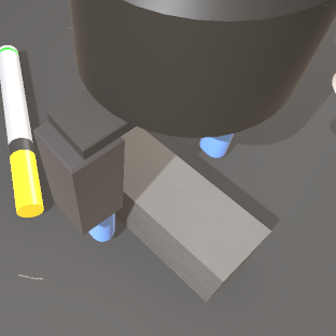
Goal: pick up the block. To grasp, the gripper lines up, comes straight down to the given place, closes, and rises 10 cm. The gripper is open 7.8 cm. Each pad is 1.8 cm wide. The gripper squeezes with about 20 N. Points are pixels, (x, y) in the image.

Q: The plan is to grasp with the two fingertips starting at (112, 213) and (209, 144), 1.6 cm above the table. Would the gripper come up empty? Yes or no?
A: No
